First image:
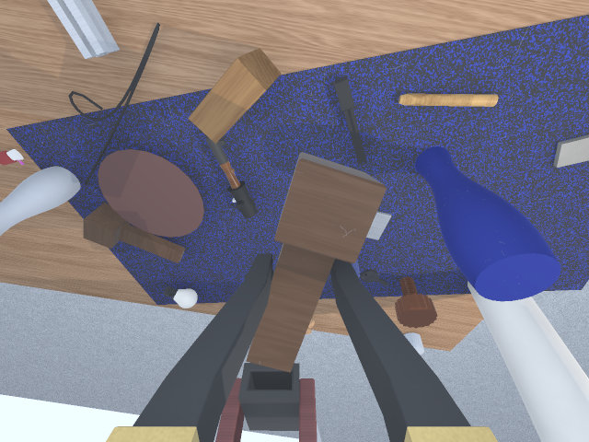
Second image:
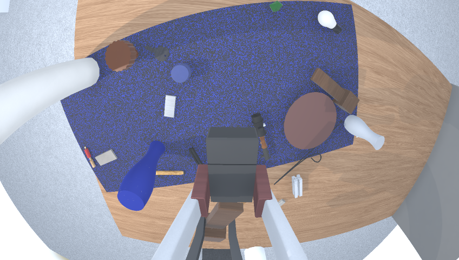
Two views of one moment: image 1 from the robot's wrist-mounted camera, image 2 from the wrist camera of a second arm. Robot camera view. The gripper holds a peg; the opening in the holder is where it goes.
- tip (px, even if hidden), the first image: (268, 361)
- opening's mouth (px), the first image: (270, 379)
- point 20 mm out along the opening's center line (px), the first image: (268, 364)
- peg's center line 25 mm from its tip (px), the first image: (281, 327)
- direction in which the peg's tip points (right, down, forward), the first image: [-0.30, 0.91, 0.29]
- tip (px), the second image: (231, 205)
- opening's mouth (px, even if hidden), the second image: (231, 194)
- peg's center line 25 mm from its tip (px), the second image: (224, 213)
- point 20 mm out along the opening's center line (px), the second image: (231, 208)
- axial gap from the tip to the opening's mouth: 19 mm
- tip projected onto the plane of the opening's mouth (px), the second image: (231, 192)
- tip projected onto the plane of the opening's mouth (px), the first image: (270, 375)
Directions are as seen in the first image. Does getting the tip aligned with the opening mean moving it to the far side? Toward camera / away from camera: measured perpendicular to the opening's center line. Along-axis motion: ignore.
no
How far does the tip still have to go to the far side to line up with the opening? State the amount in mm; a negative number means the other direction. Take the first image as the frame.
-2
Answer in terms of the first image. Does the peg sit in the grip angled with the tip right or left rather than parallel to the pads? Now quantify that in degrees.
18° left
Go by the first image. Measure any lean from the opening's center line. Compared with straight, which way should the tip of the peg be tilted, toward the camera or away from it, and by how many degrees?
Away from the camera, 14°
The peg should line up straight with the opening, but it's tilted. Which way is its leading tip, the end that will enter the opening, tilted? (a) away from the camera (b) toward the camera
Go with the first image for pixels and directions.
b
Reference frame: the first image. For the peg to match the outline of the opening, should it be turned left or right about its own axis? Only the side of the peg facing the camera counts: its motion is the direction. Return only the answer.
right
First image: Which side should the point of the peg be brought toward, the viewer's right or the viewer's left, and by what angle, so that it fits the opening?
The viewer's right, 21°
